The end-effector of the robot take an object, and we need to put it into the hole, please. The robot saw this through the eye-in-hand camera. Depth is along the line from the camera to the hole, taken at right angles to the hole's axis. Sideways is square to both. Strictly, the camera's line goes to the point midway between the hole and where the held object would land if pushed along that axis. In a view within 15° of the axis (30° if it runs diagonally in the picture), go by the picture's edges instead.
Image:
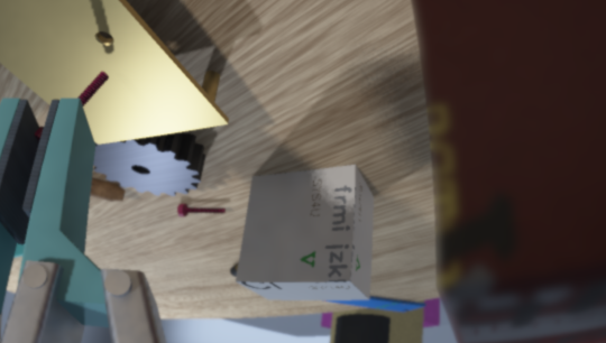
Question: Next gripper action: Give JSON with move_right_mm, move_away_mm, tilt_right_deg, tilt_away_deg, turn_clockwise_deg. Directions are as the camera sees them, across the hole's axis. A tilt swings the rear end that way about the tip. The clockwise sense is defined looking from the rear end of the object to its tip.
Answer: {"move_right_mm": -3.9, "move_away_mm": -10.0, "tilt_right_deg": 19, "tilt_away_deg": -9, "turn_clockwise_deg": 0}
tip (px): [105, 74]
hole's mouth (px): [104, 38]
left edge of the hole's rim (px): [96, 35]
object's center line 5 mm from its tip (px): [93, 87]
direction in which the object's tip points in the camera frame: [0.51, -0.70, 0.49]
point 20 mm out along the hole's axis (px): [77, 101]
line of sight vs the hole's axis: 52 degrees
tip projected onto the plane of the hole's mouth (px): [109, 64]
